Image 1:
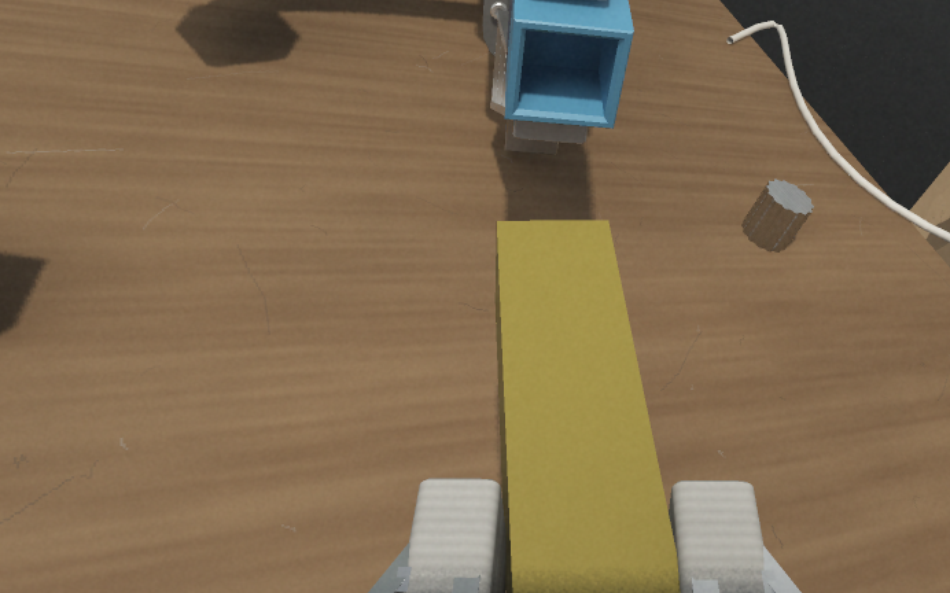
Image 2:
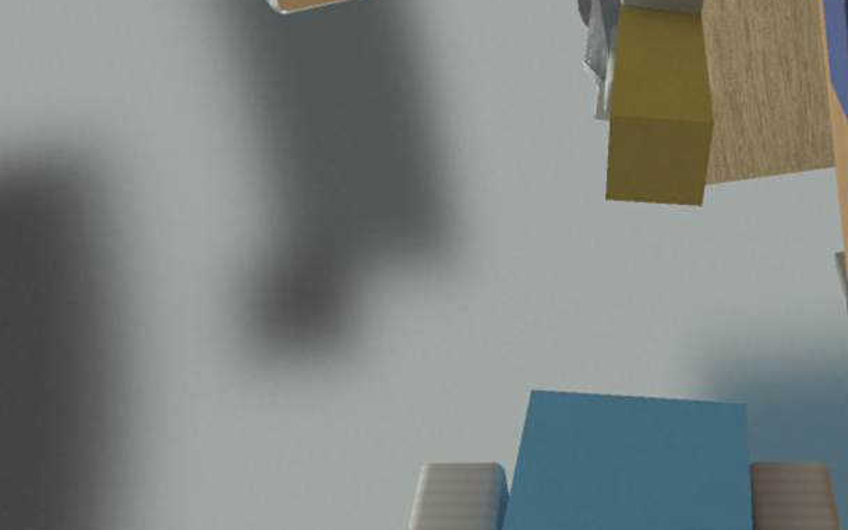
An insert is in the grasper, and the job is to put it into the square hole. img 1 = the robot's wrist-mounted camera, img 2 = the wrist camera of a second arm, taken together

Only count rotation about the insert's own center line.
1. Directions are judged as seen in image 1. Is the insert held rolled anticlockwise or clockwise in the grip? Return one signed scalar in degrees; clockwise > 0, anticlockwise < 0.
5
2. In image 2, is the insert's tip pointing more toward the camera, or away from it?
Toward
